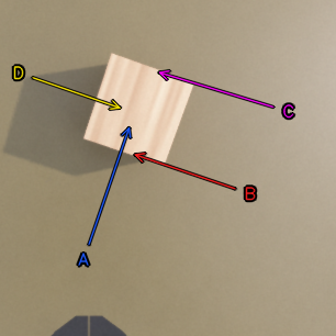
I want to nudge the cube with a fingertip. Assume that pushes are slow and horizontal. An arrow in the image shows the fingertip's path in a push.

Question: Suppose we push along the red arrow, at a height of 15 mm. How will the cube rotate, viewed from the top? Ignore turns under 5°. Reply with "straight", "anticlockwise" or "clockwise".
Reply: clockwise
